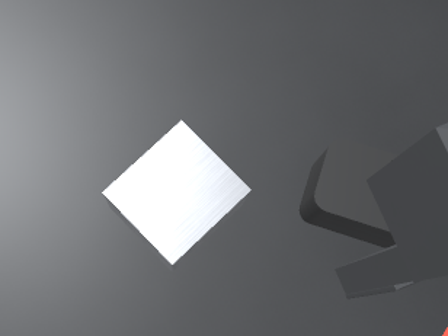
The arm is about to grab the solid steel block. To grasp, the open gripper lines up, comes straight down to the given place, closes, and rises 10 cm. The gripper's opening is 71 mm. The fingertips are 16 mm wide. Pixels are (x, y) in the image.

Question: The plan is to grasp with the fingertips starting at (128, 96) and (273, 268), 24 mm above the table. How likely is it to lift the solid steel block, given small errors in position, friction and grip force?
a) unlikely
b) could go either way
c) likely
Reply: a
